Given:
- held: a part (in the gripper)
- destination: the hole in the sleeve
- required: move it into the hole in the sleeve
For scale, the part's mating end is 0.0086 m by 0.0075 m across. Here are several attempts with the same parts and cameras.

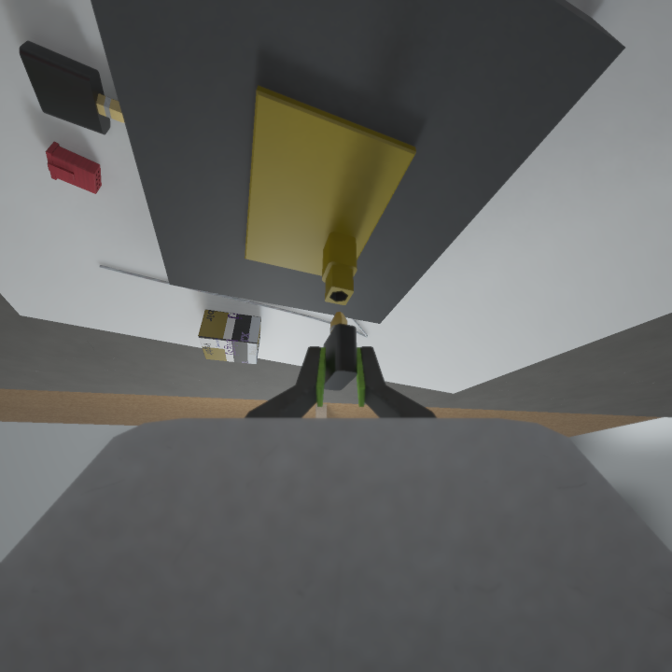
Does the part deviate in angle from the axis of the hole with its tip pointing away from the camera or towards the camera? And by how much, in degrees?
0°

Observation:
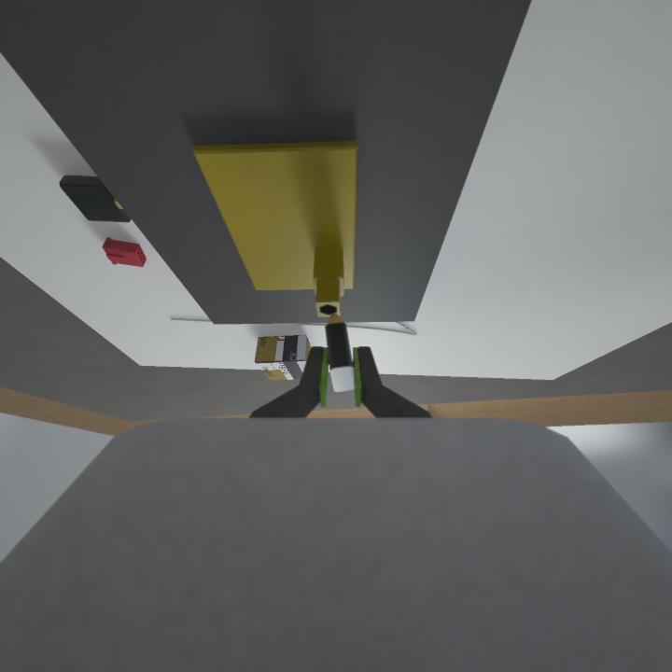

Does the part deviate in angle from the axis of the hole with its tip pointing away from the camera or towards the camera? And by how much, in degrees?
away, 5°

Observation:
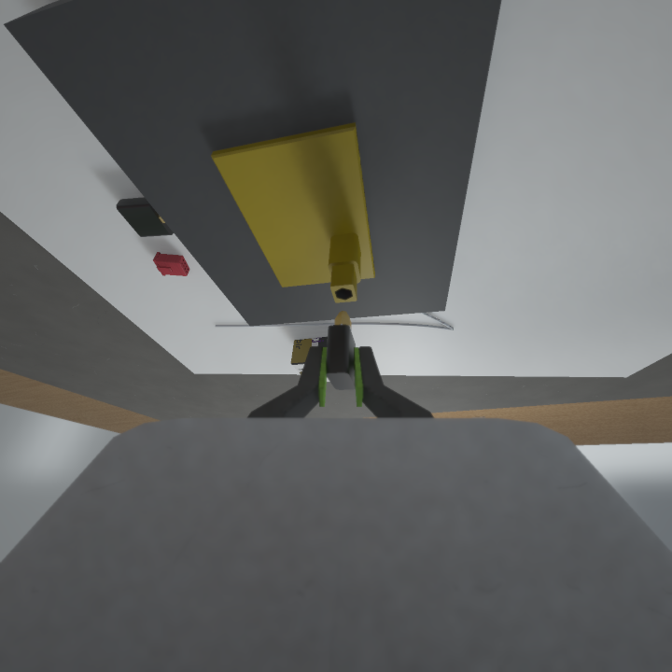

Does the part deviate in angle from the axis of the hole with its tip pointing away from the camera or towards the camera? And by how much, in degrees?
towards, 5°

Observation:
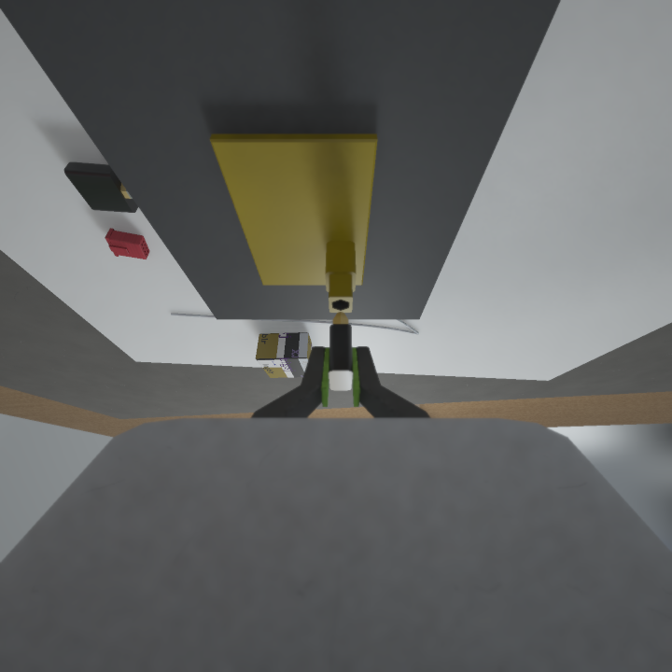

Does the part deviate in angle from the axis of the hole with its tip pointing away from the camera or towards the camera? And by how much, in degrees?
0°

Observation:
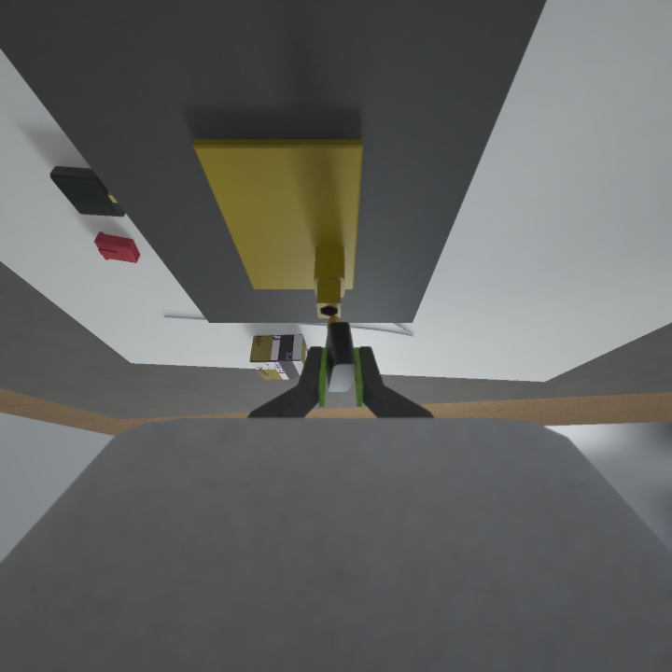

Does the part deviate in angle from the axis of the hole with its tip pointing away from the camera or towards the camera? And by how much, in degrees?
away, 8°

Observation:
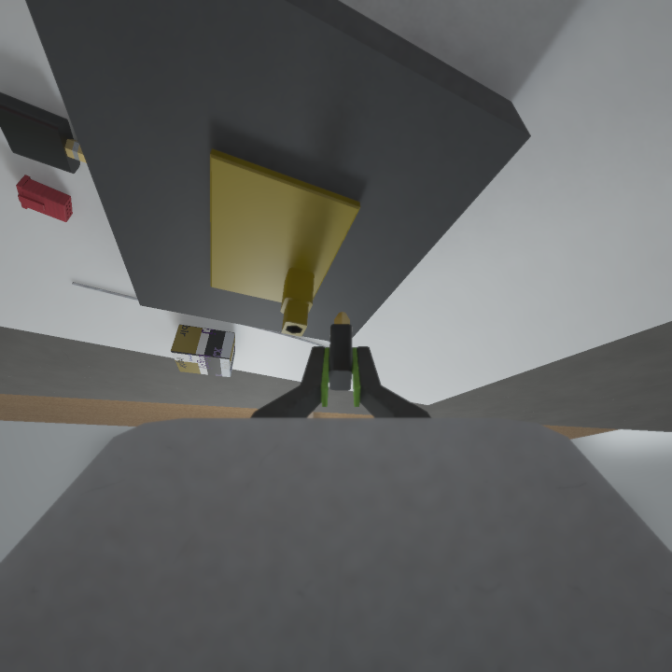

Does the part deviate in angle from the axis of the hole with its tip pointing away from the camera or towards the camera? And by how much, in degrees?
0°

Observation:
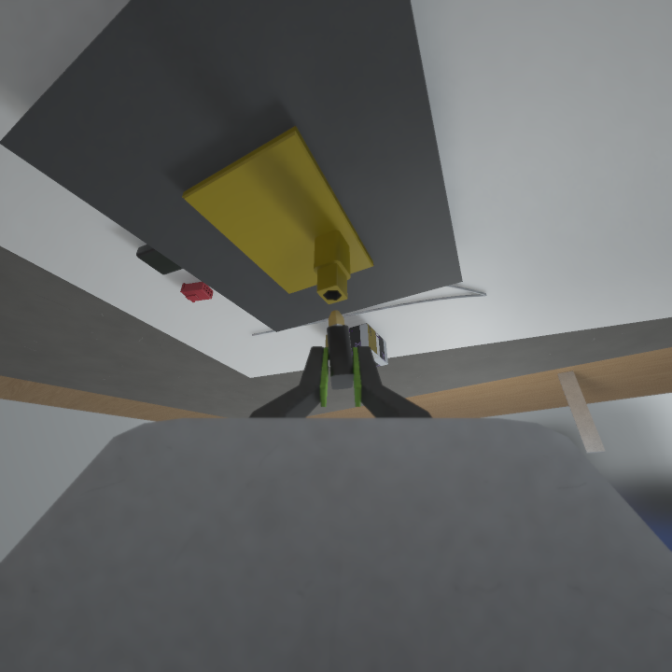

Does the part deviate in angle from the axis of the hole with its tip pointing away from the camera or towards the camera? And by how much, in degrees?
towards, 3°

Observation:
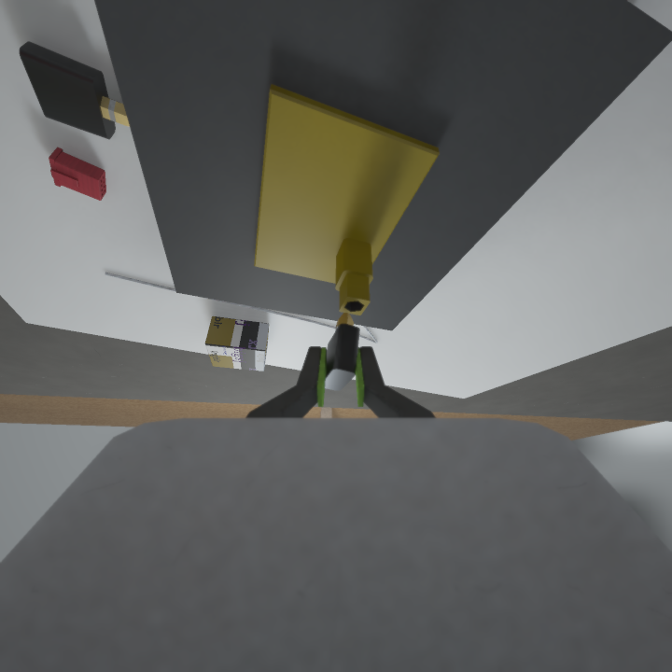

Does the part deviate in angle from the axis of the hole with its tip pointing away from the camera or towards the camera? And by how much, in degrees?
away, 2°
